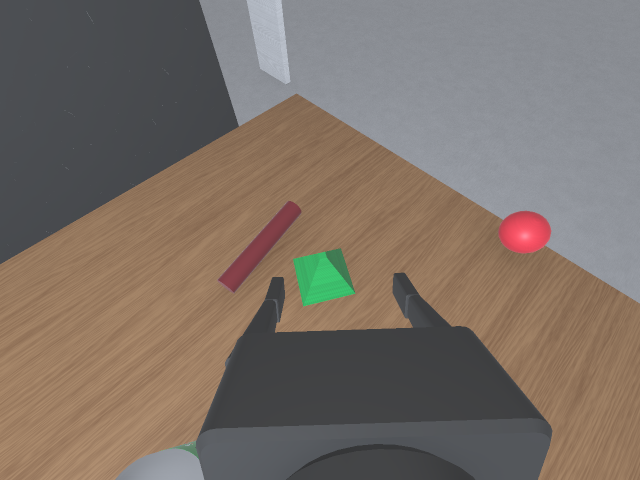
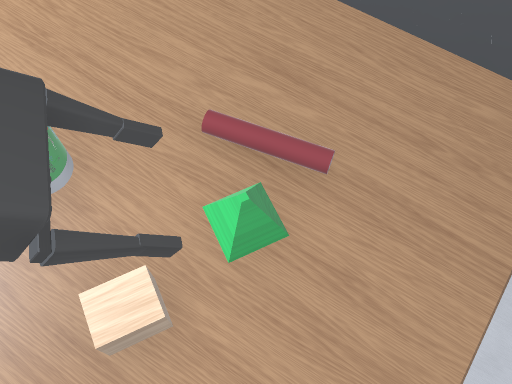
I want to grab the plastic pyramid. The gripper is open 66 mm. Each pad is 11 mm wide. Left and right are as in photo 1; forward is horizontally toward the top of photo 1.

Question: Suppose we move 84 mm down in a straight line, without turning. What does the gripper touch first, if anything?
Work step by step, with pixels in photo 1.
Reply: Path of the gripper's tip: [338, 285] to [334, 320]
Height above the table: 95 mm to 11 mm
After 74 mm, a finger hits the wooden block at [389, 343].
Answer: The wooden block
